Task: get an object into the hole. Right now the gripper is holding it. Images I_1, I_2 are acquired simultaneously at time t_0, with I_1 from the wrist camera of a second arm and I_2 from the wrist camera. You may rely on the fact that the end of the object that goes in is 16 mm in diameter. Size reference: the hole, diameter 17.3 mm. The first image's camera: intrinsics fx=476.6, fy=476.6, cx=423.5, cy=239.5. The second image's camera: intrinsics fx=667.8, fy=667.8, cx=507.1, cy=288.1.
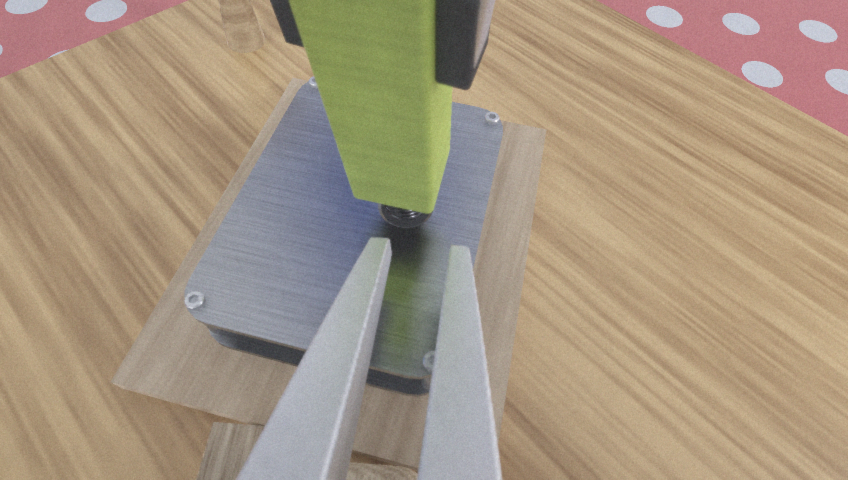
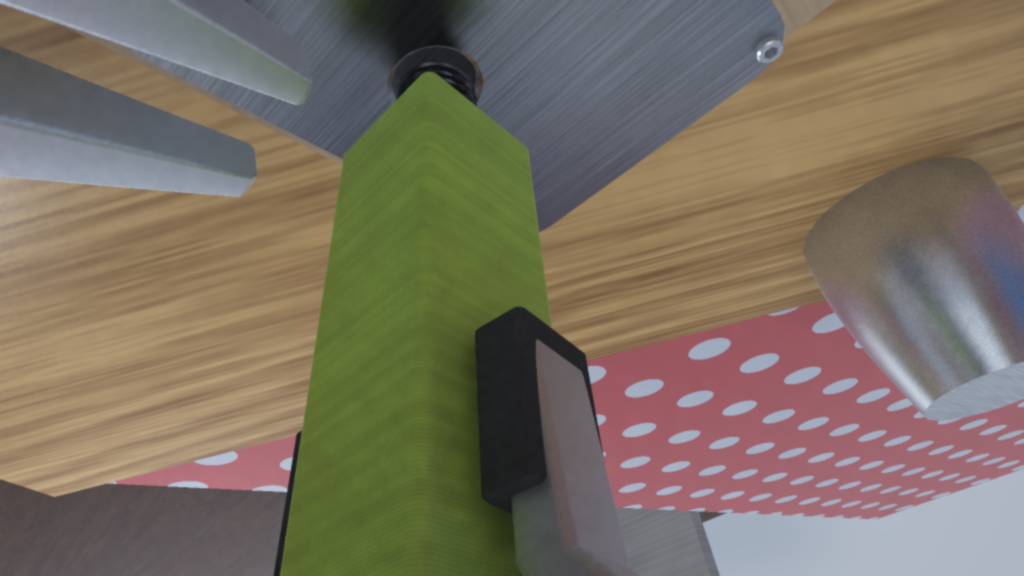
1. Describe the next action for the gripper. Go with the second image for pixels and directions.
Swing the object's rear end 6° right and 9° away from the camera, pivoting on its tip. Then guide it straight in.
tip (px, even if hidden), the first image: [406, 200]
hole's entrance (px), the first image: [406, 204]
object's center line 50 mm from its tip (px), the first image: [394, 107]
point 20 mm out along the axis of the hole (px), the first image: [406, 166]
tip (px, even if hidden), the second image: [437, 94]
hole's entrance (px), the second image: [435, 87]
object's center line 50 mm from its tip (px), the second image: [435, 277]
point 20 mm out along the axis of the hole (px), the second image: [448, 157]
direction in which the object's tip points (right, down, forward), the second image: [-0.07, -0.74, 0.67]
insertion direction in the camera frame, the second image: [-0.18, -0.82, 0.55]
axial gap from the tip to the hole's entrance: 2.3 mm
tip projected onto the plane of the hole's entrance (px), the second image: [435, 87]
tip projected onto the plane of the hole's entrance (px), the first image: [406, 204]

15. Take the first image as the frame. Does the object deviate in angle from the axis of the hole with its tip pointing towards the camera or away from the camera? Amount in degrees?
away, 10°

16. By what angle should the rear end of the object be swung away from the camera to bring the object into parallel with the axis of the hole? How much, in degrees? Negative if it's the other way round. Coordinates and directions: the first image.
+10
